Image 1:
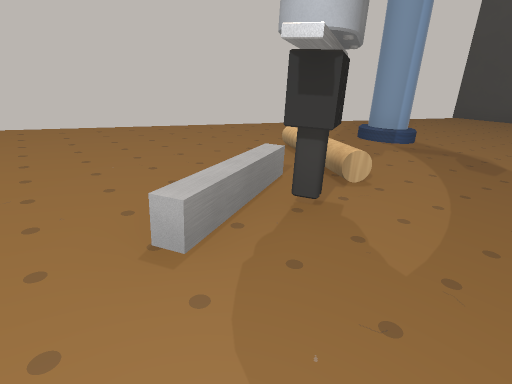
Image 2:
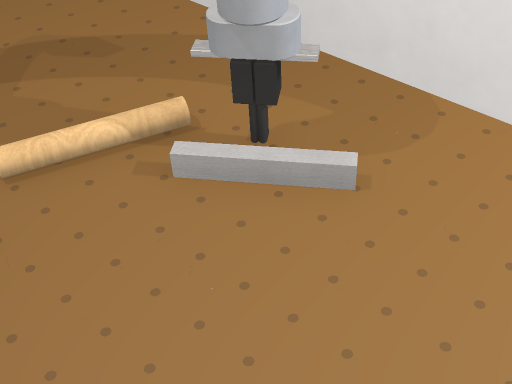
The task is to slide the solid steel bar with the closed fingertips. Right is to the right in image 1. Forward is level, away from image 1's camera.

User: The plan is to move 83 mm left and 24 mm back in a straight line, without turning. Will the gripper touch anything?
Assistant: Yes
